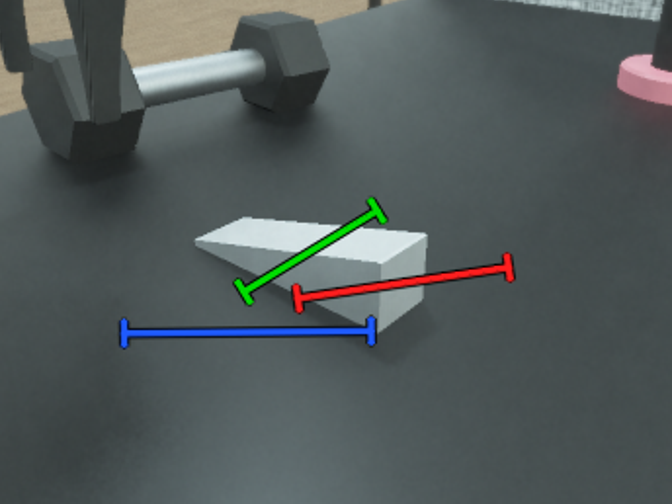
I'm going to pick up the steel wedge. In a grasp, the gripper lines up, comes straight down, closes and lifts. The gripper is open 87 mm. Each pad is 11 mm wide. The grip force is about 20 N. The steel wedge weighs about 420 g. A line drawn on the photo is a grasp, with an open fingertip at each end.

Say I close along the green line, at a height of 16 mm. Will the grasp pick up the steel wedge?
Yes
